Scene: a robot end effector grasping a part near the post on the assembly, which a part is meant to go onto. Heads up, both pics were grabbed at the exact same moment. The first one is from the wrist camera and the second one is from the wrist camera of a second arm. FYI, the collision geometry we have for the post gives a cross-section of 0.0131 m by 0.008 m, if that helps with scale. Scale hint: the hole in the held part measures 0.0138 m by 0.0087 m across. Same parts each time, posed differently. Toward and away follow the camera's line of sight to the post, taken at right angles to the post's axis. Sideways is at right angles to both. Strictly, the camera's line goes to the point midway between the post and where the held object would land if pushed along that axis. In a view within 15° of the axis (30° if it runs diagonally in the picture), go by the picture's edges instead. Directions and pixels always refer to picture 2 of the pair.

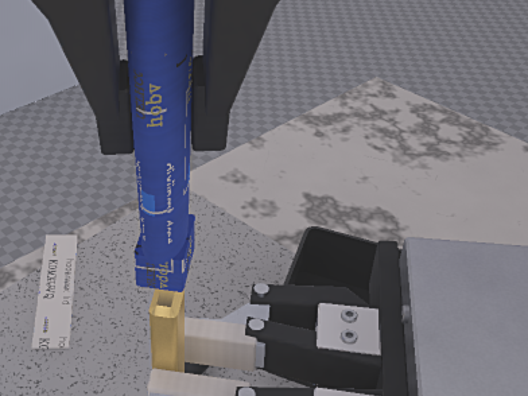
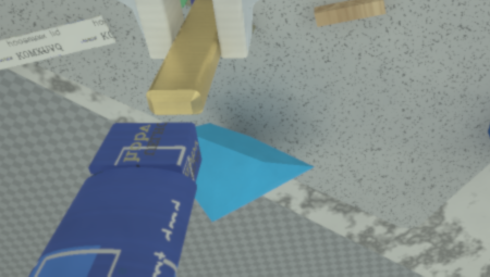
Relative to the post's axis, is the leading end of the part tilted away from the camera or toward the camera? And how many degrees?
0.0°
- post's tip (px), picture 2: (172, 108)
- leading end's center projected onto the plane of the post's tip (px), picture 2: (172, 108)

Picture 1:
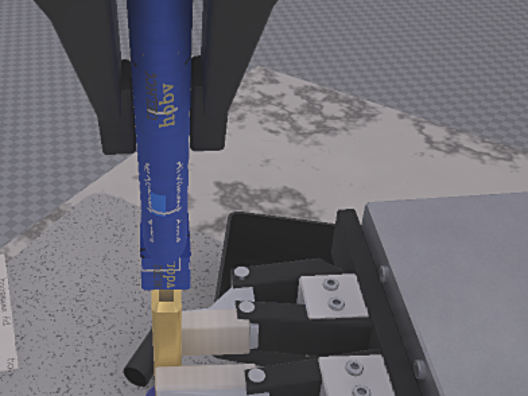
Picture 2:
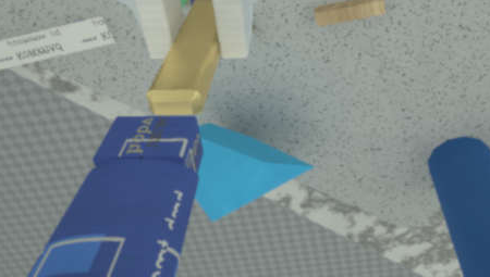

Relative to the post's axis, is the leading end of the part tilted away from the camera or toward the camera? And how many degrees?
0.0°
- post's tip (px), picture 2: (172, 108)
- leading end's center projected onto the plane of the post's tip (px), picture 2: (172, 108)

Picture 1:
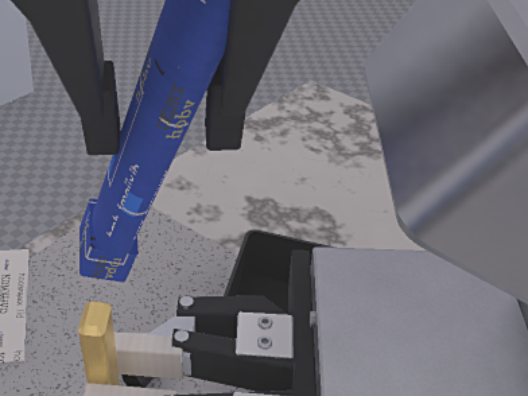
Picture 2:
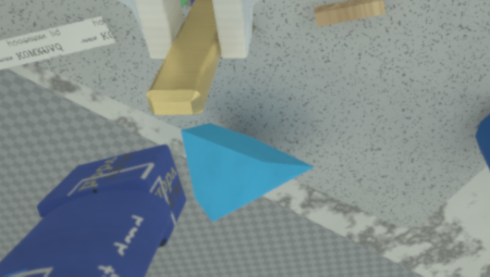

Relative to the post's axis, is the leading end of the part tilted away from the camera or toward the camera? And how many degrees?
18.9° away
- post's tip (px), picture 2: (172, 108)
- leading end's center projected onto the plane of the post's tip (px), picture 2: (171, 94)
